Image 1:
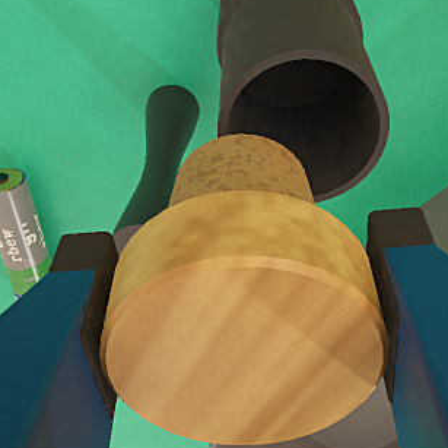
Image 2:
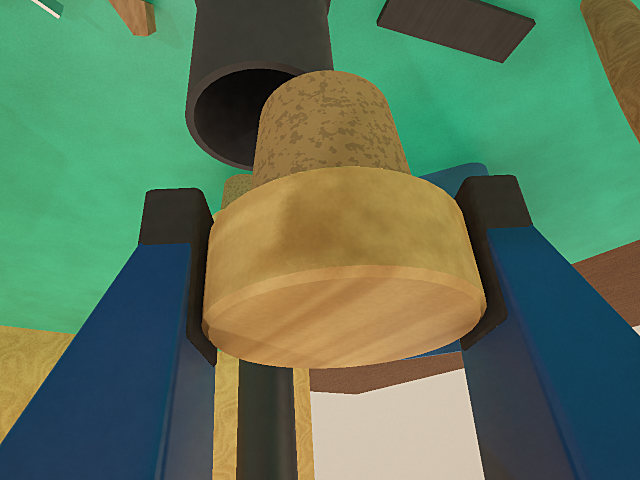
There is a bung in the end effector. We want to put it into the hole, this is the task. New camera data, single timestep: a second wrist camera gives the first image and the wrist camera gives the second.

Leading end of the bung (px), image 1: [241, 192]
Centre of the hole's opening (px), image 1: [303, 133]
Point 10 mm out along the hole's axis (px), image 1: [307, 159]
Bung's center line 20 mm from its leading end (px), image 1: [242, 259]
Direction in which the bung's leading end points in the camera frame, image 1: [-0.01, -0.65, 0.76]
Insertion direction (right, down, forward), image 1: [0.00, -0.62, 0.78]
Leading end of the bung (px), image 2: [325, 125]
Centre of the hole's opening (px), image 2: [264, 125]
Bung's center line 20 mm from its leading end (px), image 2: [332, 205]
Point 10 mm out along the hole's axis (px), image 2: [264, 159]
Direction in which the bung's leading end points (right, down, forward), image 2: [-0.06, -0.86, 0.51]
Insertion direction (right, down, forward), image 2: [-0.07, -0.88, 0.48]
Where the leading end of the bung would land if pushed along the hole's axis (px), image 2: [322, 97]
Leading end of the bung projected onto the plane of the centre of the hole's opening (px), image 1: [241, 171]

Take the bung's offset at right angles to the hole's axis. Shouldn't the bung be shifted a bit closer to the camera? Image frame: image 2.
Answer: No

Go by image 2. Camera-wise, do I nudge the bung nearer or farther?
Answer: farther

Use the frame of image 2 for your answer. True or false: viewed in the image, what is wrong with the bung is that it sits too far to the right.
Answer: True

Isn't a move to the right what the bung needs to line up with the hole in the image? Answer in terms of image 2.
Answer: No

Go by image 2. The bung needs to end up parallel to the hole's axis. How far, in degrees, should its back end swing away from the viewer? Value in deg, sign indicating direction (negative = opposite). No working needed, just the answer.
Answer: +2.0

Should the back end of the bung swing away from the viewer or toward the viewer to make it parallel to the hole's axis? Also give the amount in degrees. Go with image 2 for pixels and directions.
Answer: Away, 2.0°

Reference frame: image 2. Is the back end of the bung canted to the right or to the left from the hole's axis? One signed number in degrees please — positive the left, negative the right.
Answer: +0.6

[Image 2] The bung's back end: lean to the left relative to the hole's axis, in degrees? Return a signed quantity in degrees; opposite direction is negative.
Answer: +0.6
